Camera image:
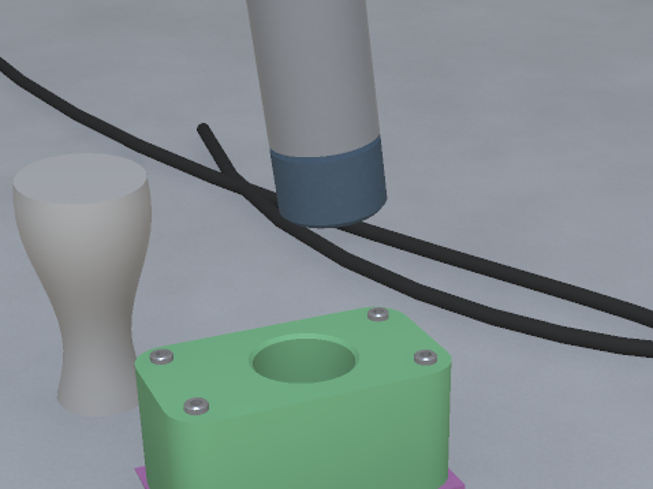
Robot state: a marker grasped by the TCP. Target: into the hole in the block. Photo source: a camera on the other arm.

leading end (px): [333, 208]
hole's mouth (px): [304, 357]
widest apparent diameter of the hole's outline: 103 px
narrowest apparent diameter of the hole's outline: 46 px
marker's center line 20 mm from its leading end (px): [318, 92]
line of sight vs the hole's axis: 63 degrees
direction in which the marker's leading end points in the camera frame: [0.10, 0.85, 0.52]
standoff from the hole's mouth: 35.5 mm
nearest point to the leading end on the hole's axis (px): [298, 179]
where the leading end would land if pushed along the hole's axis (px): [337, 394]

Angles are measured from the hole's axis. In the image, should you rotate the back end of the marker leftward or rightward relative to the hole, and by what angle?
Rightward, 6°

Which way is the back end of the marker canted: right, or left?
It's canted left.

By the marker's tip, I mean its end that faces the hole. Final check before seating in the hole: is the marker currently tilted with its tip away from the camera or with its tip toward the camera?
It is tilted with its tip 2° away from the camera.

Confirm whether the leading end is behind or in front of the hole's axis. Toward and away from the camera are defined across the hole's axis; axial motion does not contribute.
in front

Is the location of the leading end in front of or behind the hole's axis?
in front
